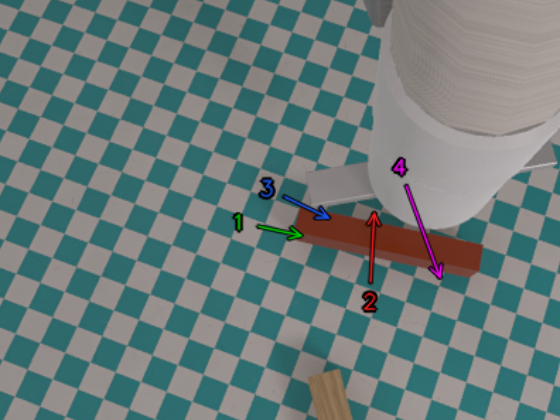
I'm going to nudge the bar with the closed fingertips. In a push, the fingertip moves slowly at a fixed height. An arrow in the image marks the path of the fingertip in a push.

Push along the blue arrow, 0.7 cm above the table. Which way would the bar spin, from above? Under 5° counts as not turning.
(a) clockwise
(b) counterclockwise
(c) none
c

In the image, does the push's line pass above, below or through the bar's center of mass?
Through it

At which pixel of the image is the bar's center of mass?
[386, 242]

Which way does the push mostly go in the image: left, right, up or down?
right

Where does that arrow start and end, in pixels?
From [284, 196] to [328, 217]
